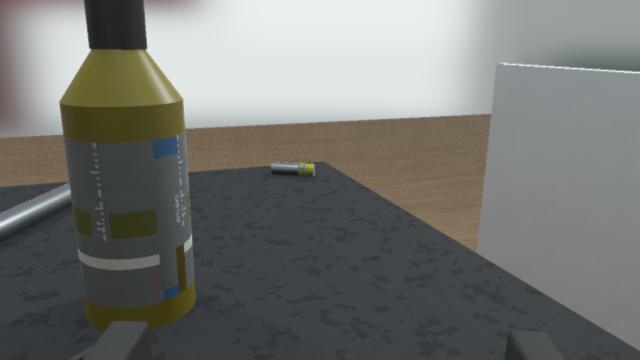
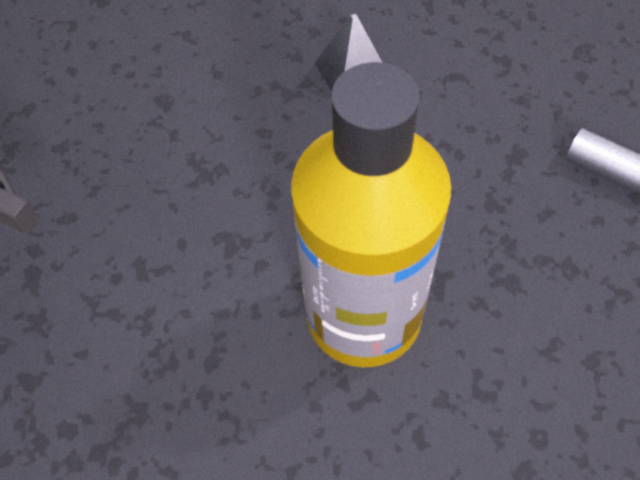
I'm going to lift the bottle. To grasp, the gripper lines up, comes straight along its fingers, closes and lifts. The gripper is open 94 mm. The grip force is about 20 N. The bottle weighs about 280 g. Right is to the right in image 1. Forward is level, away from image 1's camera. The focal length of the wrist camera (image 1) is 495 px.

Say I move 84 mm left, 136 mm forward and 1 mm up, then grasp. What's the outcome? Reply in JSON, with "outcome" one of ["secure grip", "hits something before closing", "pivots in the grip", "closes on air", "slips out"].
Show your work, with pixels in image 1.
Open fingertips: [77, 193] and [253, 197]
Their height above the table: 71 mm
Way in: a finger hits the bottle at [70, 183].
Answer: {"outcome": "hits something before closing"}

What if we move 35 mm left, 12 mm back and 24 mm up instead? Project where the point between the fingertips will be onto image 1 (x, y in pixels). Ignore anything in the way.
[179, 292]

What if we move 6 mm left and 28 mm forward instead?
[306, 300]

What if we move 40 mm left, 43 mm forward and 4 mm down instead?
[211, 288]

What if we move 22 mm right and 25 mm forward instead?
[395, 305]

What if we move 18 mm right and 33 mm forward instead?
[379, 293]
